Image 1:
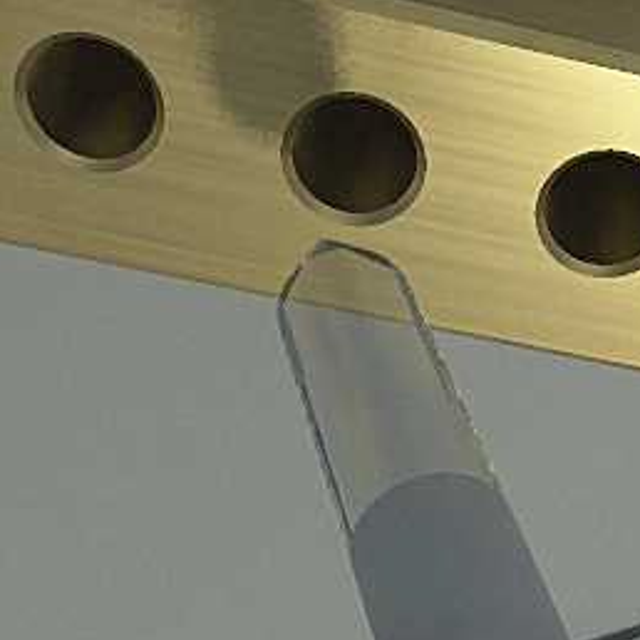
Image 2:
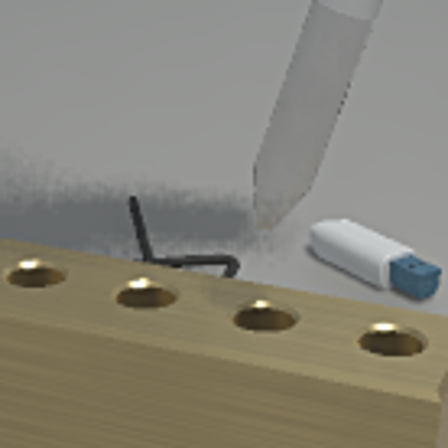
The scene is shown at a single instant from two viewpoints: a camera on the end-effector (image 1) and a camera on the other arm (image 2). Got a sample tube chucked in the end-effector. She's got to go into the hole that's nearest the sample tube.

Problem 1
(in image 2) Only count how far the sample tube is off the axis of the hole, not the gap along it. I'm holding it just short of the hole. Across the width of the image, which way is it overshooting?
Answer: To the left.

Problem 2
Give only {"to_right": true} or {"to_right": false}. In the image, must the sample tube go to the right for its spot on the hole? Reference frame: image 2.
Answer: {"to_right": true}

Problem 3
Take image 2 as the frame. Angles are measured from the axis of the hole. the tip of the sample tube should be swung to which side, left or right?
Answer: right
